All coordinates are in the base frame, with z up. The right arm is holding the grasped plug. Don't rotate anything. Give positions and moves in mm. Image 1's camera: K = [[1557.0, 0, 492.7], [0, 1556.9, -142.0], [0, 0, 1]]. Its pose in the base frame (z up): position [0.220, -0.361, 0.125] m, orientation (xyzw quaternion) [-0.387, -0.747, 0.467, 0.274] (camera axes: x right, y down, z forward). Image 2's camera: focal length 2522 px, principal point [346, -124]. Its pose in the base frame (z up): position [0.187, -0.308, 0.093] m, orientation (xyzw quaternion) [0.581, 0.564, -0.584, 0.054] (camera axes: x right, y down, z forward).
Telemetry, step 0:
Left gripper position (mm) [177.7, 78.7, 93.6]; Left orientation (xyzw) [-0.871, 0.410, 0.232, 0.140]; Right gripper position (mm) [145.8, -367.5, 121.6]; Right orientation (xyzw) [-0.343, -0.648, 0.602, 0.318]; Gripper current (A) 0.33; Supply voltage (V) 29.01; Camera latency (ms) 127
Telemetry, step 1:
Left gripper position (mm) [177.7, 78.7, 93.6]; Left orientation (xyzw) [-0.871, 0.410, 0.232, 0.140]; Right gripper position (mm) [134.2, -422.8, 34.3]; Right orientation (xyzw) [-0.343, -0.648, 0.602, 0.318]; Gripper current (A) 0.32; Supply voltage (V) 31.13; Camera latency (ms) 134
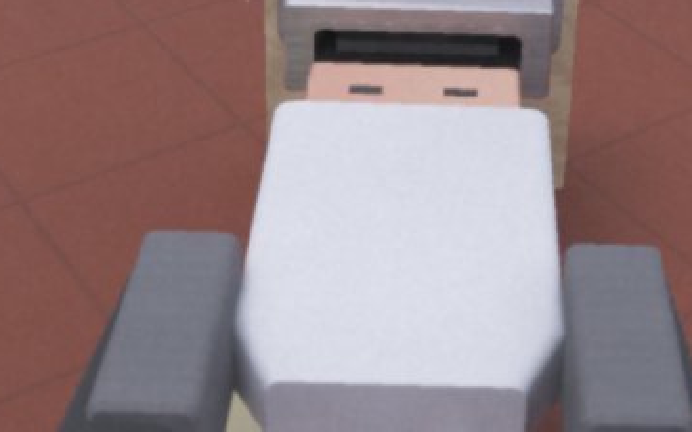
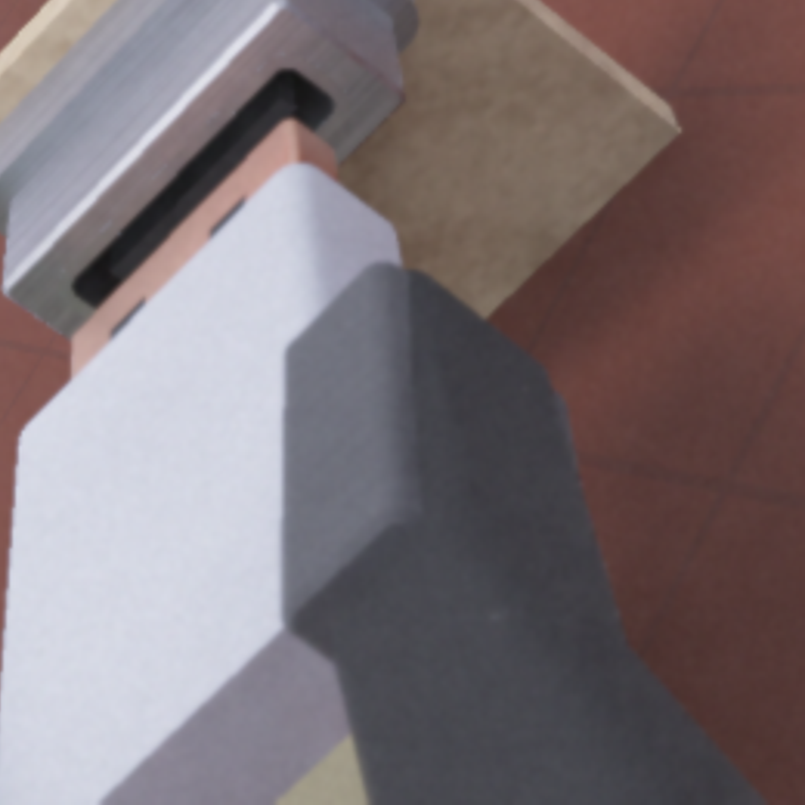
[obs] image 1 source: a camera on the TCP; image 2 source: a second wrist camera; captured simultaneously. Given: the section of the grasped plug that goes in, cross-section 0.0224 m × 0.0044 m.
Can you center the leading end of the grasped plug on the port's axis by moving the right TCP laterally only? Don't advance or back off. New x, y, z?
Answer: [134.1, -422.7, 34.3]
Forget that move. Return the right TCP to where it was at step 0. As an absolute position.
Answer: [145.8, -367.5, 121.6]
